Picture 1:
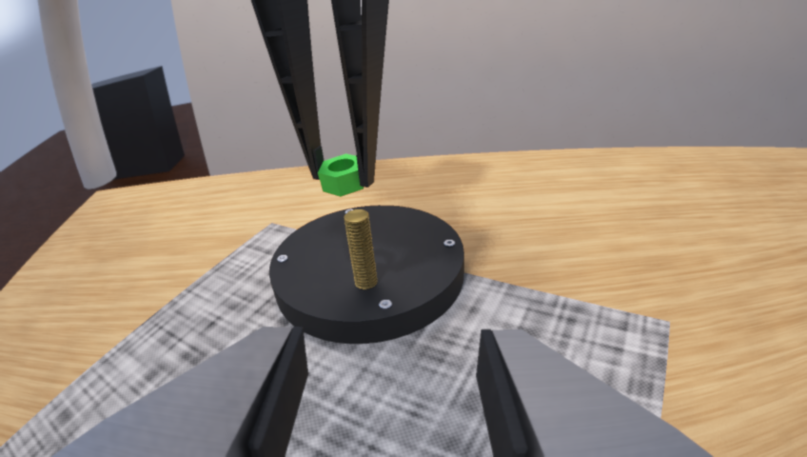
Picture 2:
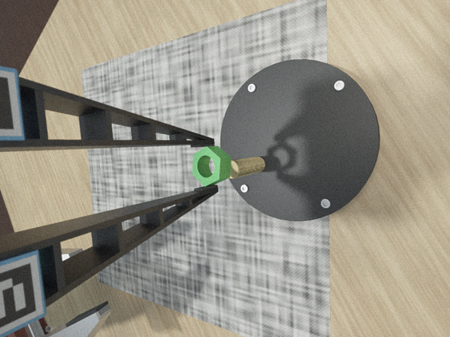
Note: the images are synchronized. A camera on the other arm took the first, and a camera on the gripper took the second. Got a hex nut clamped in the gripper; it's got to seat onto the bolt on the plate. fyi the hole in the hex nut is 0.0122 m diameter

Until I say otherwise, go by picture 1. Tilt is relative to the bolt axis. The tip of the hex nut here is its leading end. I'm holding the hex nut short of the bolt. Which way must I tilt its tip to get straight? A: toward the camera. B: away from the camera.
A
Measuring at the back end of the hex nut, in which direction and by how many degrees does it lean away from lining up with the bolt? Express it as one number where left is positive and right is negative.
+3°
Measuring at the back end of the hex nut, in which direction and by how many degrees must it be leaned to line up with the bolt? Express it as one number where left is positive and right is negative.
-3°
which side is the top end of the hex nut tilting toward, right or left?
left
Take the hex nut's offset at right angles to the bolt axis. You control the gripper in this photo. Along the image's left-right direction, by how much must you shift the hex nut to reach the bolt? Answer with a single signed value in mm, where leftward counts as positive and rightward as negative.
-3 mm
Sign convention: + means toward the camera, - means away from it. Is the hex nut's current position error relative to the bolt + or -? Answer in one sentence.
The error is -.
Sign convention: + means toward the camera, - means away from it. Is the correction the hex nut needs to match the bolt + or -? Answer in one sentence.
The correction is +.
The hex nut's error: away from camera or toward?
Away from the camera.
